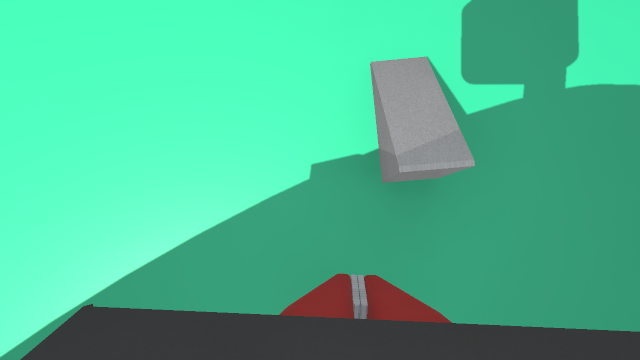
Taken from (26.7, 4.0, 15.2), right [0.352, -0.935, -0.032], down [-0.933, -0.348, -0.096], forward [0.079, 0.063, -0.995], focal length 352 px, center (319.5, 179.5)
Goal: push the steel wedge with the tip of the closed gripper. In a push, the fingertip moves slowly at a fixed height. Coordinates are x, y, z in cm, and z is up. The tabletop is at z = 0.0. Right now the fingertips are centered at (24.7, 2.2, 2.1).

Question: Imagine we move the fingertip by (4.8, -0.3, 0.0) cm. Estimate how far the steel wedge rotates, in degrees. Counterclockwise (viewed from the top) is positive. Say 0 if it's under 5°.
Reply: 0
